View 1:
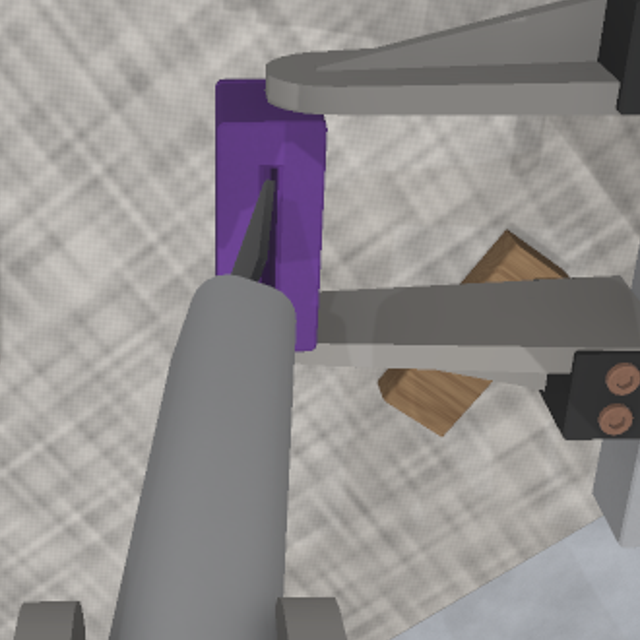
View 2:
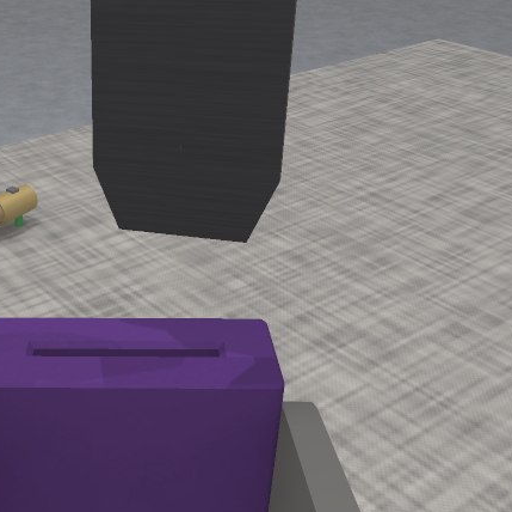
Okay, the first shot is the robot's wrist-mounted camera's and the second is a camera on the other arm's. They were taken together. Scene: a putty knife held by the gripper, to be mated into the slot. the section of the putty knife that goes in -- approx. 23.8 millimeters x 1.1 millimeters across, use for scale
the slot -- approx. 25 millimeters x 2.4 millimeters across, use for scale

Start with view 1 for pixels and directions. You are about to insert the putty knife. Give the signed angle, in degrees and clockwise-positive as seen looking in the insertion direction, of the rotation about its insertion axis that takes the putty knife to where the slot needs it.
-18°
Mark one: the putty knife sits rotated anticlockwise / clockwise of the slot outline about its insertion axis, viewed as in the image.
clockwise
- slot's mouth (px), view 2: [126, 348]
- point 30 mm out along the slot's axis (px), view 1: [279, 319]
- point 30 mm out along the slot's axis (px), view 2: [127, 125]
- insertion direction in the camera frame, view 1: [0.02, -0.55, 0.83]
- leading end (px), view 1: [246, 234]
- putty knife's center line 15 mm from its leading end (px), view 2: [186, 116]
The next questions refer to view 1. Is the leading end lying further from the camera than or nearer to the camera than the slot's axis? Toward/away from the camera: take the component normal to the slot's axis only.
nearer
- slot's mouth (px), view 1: [269, 243]
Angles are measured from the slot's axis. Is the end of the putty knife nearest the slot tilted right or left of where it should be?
right
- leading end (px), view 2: [181, 235]
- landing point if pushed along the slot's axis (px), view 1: [244, 202]
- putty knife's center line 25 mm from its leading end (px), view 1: [237, 301]
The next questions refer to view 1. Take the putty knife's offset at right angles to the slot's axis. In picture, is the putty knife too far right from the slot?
No
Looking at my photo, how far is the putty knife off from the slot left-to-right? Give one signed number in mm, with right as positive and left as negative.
-3.4 mm
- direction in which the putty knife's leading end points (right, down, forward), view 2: [0.00, 0.89, 0.45]
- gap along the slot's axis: 14.6 mm
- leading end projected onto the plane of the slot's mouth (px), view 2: [177, 332]
